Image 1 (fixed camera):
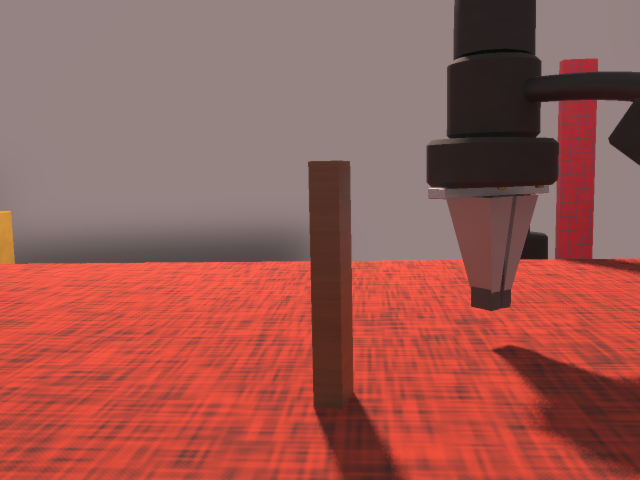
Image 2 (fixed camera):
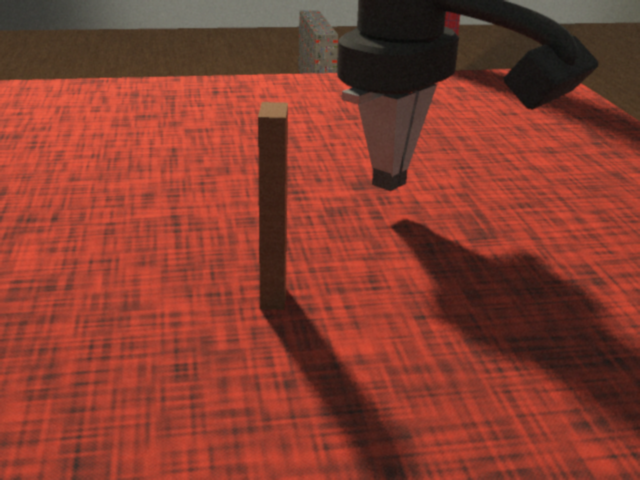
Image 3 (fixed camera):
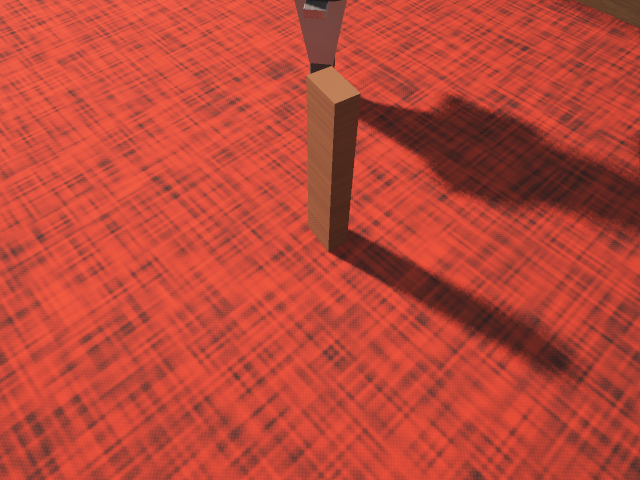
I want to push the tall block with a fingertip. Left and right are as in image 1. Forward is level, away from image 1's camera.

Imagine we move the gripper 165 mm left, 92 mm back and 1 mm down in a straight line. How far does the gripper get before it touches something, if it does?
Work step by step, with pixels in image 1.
Path of the gripper's tip: (490, 306) to (191, 358)
Height above the table: 21 mm to 20 mm
After 94 mm, the body of the gripper hits the tall block at (324, 161).
Answer: About 94 mm
